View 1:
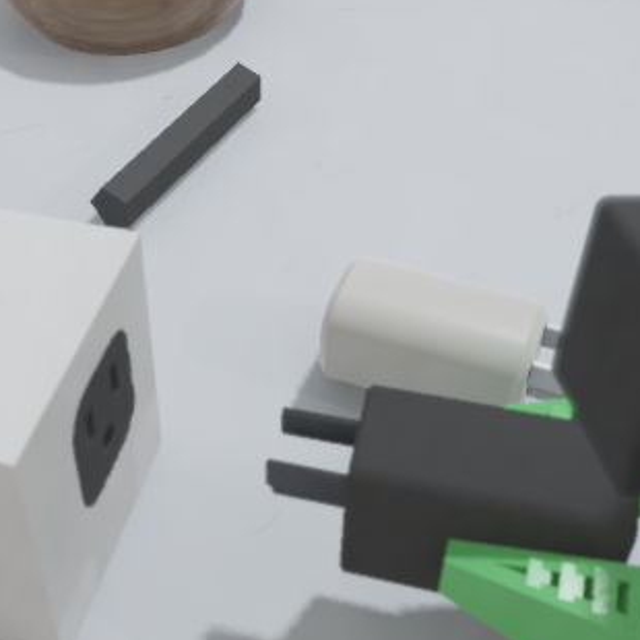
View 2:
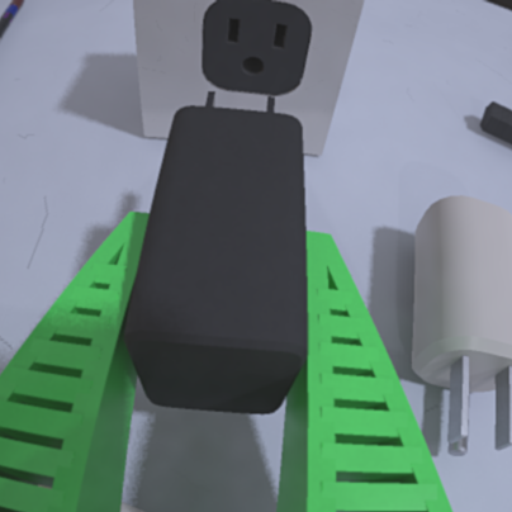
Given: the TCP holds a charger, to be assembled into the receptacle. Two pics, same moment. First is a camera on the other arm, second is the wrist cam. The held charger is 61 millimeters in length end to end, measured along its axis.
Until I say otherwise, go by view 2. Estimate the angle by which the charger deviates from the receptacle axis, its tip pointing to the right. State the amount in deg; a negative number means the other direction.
-1.9

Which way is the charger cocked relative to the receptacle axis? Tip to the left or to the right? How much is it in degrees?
Left, 1.9°

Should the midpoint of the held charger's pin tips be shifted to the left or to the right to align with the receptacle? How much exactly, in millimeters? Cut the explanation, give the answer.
Right, 0.9 mm

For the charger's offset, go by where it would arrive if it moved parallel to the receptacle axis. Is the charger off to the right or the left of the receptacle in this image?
The left
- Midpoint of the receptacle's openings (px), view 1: (106, 419)
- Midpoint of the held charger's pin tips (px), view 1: (273, 462)
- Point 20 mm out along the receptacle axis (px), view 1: (201, 441)
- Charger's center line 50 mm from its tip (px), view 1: (553, 518)
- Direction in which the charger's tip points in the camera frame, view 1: [-0.94, -0.16, 0.29]
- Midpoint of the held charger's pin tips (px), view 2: (238, 122)
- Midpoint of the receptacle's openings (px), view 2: (254, 49)
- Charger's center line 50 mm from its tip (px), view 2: (219, 320)
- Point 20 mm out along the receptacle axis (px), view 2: (248, 86)
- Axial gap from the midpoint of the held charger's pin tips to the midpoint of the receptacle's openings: 34.5 mm
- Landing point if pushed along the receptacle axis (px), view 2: (251, 49)
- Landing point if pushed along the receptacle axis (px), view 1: (104, 423)
